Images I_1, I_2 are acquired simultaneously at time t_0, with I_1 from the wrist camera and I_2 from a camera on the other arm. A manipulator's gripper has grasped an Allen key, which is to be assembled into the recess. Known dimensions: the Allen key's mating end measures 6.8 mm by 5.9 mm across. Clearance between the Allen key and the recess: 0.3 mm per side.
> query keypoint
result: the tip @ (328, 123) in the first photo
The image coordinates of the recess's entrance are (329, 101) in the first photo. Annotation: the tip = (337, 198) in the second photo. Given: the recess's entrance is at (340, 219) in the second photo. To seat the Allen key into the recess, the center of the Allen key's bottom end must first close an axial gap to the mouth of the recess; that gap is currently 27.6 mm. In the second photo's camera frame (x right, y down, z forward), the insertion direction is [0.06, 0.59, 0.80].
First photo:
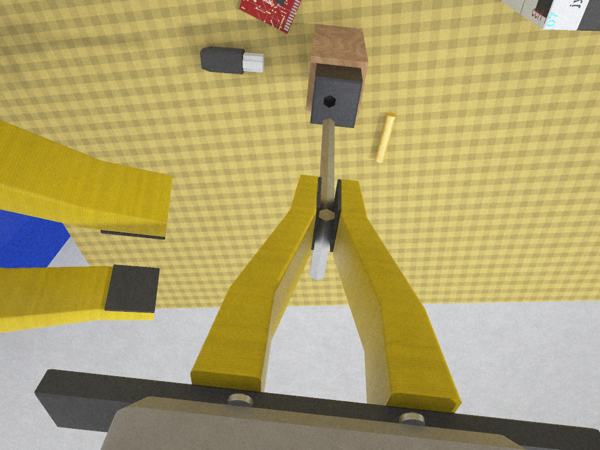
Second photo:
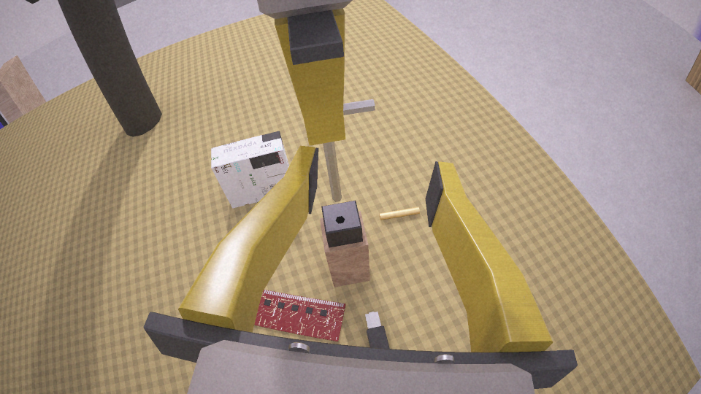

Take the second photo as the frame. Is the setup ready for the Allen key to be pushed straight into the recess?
Yes. It's lined up and straight, so push it straight in.
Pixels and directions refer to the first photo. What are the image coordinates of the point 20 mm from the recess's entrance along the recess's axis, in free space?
(329, 117)
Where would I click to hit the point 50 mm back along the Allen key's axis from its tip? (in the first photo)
(326, 177)
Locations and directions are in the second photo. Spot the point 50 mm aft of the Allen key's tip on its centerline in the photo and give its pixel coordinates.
(329, 149)
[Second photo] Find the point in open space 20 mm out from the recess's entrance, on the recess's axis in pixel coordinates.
(337, 204)
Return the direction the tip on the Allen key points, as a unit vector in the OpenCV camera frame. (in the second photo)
[0.06, 0.59, 0.80]
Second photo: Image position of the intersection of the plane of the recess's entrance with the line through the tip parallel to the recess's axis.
(340, 220)
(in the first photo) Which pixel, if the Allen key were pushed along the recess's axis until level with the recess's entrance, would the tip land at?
(329, 101)
